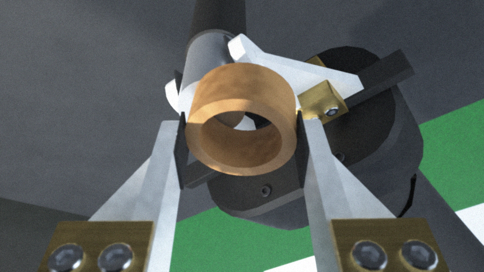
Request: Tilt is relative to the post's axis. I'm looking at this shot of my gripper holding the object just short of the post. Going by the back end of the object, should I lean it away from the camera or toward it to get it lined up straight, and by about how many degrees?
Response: Toward the camera, 5.4°
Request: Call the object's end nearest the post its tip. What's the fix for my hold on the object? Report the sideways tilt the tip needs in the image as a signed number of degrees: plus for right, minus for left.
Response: -4.9°
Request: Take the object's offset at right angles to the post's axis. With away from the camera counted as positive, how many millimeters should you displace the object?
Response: 3.5 mm
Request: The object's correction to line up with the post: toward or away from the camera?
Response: Away
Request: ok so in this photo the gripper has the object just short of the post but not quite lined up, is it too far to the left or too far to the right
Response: too far to the right
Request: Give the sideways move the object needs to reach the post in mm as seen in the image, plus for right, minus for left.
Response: -9.5 mm
